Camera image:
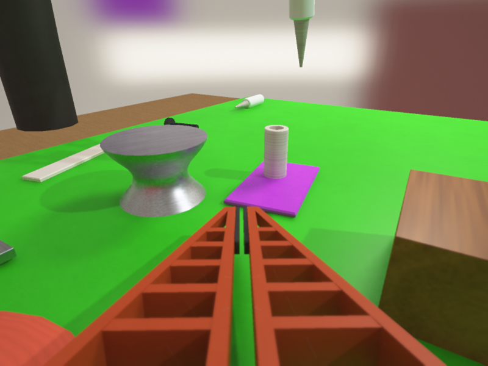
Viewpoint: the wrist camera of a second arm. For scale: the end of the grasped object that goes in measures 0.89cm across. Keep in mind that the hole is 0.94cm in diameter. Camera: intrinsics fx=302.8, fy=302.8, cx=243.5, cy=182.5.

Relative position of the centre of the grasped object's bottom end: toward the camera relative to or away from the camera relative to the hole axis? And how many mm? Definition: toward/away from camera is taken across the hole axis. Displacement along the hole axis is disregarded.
Can't tell exactly from this view: probably between 9.0 mm away and 19.0 mm away. A closer look or another angle would help.

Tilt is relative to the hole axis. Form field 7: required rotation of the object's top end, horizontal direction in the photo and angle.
Right, 3°

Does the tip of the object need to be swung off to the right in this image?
No.

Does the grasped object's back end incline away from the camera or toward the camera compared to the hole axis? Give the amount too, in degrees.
toward, 10°

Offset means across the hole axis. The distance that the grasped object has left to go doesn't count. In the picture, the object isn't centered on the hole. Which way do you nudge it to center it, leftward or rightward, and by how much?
Leftward, 13.0 mm

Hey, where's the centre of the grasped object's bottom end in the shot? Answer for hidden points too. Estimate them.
(301, 67)

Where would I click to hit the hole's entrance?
(276, 127)

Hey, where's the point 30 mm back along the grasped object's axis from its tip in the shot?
(301, 10)

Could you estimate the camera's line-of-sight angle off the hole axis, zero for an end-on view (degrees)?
75°

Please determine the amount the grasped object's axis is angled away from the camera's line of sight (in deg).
75°

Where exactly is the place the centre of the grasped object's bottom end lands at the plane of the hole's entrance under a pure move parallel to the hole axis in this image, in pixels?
(297, 122)

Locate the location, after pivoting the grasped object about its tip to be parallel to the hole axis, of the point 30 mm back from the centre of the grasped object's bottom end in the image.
(304, 10)

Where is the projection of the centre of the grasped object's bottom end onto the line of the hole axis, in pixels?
(278, 69)
